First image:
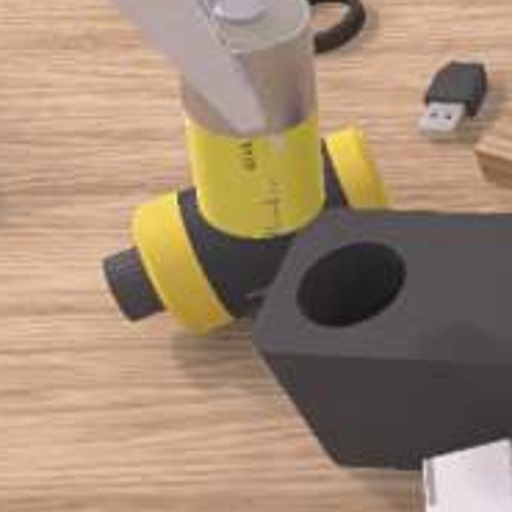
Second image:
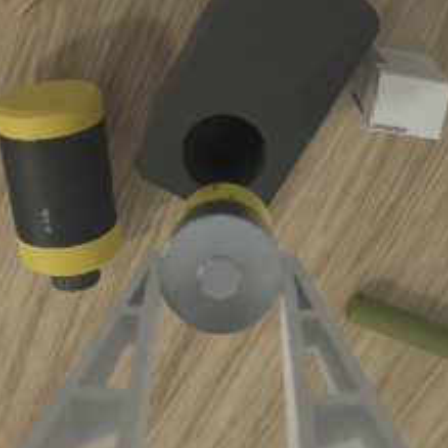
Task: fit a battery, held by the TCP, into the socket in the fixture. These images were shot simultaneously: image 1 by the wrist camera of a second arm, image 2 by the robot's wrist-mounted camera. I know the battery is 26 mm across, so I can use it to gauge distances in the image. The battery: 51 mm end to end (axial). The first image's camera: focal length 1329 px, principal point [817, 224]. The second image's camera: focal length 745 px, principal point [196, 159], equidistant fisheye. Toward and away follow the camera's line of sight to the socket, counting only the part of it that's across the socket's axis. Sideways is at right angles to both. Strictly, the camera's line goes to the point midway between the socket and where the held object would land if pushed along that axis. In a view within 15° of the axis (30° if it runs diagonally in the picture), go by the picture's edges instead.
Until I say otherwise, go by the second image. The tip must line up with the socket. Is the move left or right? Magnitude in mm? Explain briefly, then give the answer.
Tip at [224, 229], socket at [224, 154]
Gap along the axis ≈ 35.2 mm
Pushed straight in, it lands at [224, 177]
Its miss has a component of 1.4 px right
Scale that way ≈ 3.17 px/mm
Offset = 1.4 / 3.17 = 0.4 mm
So: 0.4 mm left
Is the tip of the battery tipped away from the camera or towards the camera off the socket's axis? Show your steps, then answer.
If it were straight, the battery would be seen about 28° from end-on
It's seen about 11° from end-on
Its back end leans 28 - 11 = 17° towards the camera, so its tip points away from the camera
So: Away
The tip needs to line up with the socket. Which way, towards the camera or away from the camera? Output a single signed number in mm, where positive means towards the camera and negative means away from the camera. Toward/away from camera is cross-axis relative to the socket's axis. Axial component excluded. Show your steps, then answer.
The second image: tip at [224, 229], socket at [224, 154]
The first image: tip at [262, 198], socket at [351, 283]
Let g be the gap along the axis, d the offset away from the second image's camera, and s the offset to the right in the second image
s ≈ 0.4 mm
In the second image it looks 20.6 mm out along the axis: 0.38 g + 0.93 d = 20.6
In the first image it looks 25.6 mm out along the axis: 0.7 g + 0.14 d - 0.7 s = 25.6
Solving: g = 35.4 mm, d = 7.7 mm
So: 7.7
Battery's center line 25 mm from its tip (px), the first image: [252, 110]
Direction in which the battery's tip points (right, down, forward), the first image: [-0.19, 0.73, 0.66]
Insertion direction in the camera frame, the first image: [0.08, 0.66, 0.75]
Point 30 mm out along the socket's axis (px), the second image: [223, 195]
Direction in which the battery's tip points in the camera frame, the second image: [0.05, -0.10, 0.99]
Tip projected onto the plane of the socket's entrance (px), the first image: [319, 296]
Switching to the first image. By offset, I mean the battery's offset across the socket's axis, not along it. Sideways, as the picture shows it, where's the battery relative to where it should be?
Too far left
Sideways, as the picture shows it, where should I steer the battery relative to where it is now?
Further right
